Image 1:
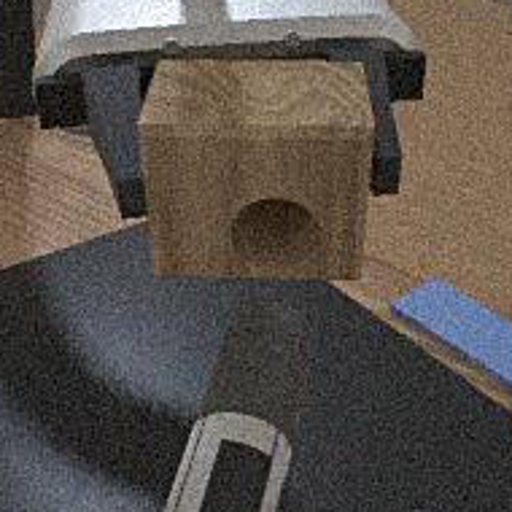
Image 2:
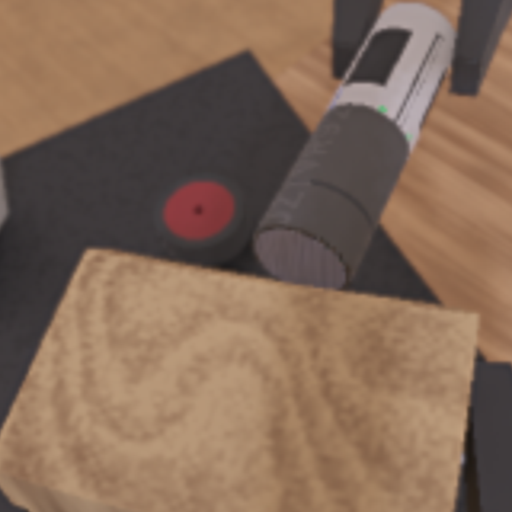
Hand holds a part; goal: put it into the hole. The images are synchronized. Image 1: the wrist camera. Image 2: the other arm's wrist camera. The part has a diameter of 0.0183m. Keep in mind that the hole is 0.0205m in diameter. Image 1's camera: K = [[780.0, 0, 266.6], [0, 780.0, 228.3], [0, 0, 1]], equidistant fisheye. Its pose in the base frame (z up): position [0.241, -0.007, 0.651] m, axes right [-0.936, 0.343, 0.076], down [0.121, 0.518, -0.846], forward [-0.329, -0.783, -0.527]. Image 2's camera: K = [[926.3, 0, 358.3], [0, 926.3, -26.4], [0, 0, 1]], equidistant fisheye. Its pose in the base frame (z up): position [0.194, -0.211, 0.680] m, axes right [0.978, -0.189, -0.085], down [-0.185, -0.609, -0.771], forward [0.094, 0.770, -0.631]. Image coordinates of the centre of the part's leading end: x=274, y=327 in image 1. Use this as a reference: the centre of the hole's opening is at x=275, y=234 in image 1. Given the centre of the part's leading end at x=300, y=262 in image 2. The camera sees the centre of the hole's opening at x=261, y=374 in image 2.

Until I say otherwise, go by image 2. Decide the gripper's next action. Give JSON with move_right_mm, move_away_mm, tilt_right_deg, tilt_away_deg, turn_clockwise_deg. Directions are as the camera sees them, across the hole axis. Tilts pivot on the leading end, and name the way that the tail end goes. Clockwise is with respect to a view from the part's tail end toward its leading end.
{"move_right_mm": -0.9, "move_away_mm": -4.9, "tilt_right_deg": -10, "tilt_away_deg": 2, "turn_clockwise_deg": 0}
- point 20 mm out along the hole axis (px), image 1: x=273, y=292
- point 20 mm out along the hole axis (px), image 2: x=292, y=270
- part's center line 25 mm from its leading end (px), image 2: x=352, y=162
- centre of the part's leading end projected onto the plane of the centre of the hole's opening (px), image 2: x=263, y=389
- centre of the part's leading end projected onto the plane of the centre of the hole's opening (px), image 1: x=275, y=251
